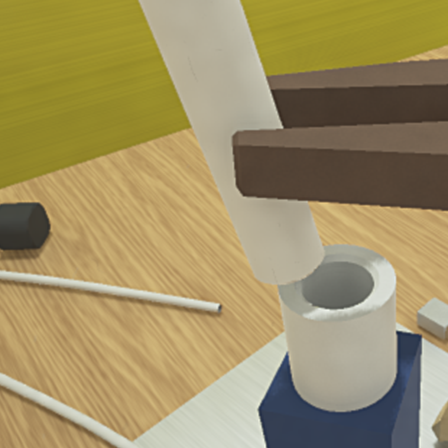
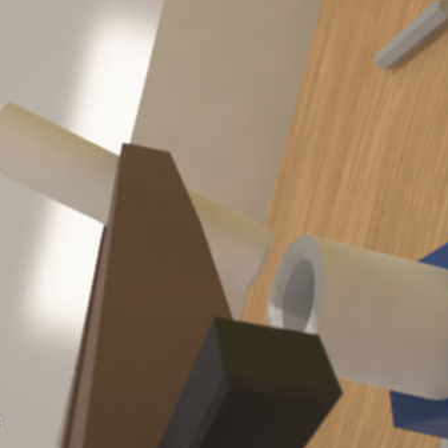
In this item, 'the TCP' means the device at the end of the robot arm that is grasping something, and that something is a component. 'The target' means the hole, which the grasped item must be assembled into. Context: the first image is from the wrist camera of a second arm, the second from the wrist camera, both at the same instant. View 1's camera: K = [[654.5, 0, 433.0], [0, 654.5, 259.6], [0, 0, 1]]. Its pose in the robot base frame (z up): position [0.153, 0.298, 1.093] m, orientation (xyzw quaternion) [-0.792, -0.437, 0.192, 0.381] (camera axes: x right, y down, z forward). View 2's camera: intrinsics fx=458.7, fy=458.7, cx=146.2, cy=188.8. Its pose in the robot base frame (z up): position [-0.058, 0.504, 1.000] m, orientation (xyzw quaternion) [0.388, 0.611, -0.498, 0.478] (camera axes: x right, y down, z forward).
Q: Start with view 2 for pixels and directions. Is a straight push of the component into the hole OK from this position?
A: Not yet. Swing the component's rear end 13° down in the image and 4° closer to the camera, pivoting on its leading end. Move the component 8.8 mm down in the image and 12.2 mm closer to the camera. Then guide it straight in.
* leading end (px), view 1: [291, 266]
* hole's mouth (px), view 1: [337, 280]
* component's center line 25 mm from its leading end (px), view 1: [266, 202]
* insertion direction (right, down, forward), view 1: [-0.03, 0.77, 0.64]
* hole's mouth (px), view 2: [292, 298]
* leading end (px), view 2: [258, 262]
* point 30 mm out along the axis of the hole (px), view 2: [201, 276]
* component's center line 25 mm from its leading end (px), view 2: [192, 230]
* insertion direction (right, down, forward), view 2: [0.97, 0.24, 0.05]
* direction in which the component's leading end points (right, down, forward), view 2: [0.90, 0.44, -0.04]
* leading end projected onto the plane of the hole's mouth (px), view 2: [283, 268]
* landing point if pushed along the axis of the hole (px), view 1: [293, 287]

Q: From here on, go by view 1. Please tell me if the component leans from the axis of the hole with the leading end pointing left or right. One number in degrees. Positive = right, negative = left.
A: 11
